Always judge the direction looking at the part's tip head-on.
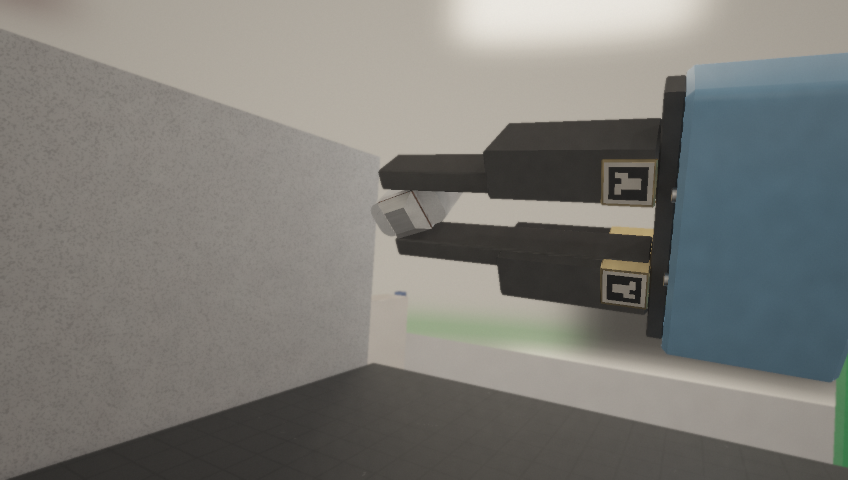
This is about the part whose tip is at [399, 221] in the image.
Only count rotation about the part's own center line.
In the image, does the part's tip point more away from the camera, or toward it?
toward
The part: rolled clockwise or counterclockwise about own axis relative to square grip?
counterclockwise
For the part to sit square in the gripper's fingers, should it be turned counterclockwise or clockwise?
clockwise
